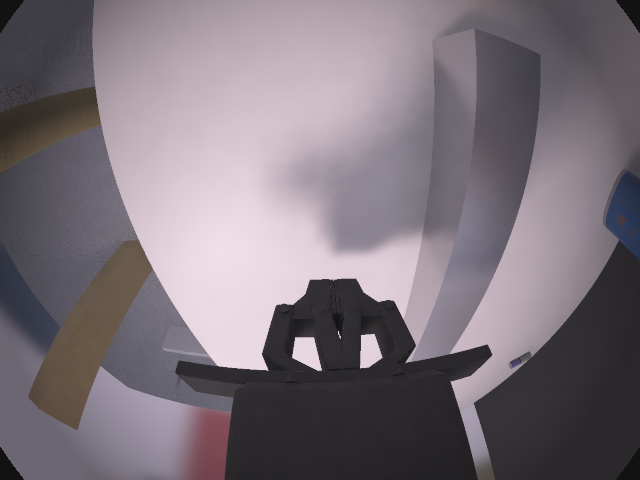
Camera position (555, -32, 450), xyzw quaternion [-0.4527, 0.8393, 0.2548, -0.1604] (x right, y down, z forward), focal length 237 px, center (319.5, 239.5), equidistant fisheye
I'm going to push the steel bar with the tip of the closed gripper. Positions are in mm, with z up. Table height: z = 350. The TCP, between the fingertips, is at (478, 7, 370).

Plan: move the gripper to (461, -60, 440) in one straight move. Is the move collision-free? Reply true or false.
true

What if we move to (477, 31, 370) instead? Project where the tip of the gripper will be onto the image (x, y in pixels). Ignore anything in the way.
(294, 306)

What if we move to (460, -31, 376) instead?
(417, 285)

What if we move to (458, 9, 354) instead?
(343, 289)

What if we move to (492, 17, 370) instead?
(299, 280)

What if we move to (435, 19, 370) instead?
(351, 334)
